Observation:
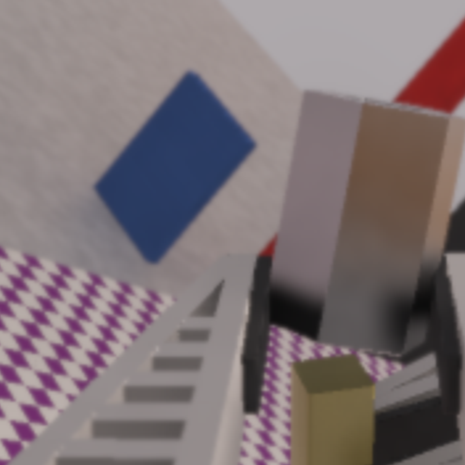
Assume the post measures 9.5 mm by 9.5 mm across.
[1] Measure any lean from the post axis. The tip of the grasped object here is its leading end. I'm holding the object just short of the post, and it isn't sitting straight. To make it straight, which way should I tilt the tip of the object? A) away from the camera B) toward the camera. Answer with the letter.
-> A
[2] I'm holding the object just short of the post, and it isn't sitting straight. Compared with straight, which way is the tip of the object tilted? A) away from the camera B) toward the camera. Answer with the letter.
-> B
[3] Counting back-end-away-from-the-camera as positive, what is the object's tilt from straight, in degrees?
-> 16 degrees
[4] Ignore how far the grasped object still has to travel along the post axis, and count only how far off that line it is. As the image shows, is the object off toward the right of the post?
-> Yes
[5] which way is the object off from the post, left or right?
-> right
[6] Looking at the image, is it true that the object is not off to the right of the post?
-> No
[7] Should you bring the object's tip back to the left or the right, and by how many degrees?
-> The right, 10°
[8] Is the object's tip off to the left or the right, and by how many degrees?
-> The left, 10°
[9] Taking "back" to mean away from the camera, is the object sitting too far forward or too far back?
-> too far forward
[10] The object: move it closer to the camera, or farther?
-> Farther
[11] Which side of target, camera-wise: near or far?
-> Near.
